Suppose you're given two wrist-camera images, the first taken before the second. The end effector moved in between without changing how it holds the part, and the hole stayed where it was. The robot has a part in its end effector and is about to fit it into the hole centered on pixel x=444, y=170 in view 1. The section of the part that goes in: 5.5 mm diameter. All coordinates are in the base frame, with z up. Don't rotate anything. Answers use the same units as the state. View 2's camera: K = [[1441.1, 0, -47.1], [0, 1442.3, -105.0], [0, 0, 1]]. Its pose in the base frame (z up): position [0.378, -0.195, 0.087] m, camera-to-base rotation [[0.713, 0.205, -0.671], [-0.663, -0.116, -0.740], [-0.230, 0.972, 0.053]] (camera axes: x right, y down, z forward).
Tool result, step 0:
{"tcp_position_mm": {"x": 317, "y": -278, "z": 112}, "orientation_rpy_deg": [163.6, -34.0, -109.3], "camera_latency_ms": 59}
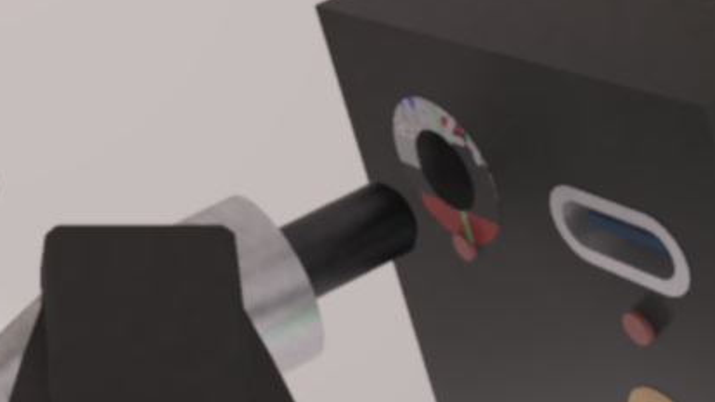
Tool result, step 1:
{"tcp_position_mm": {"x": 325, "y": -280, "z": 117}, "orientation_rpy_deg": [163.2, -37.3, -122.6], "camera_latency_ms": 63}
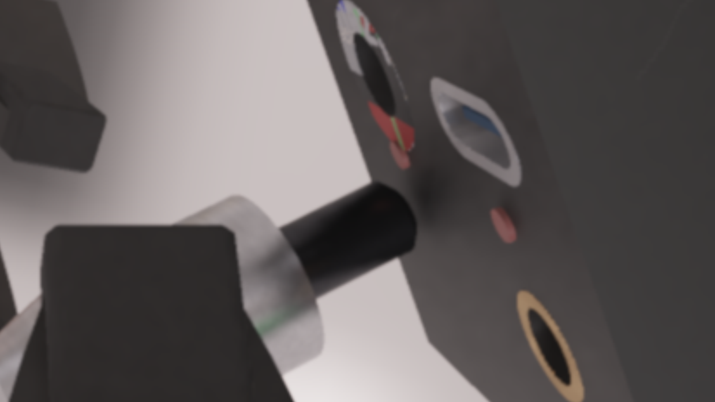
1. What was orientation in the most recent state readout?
[163.2, -37.3, -122.6]
